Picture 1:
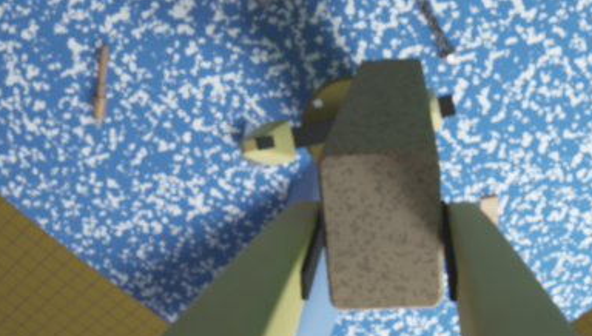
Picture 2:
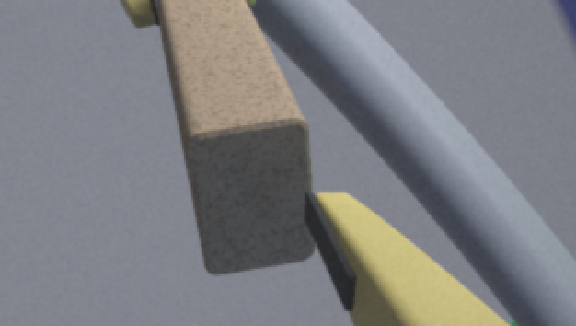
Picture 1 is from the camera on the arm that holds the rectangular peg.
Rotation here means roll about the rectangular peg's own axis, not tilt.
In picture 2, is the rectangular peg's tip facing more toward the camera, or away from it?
Toward
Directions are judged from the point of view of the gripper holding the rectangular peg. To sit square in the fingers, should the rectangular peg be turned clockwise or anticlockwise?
Clockwise
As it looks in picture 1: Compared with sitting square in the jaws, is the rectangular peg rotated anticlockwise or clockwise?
Anticlockwise
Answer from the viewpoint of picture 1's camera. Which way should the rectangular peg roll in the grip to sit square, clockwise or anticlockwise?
Clockwise
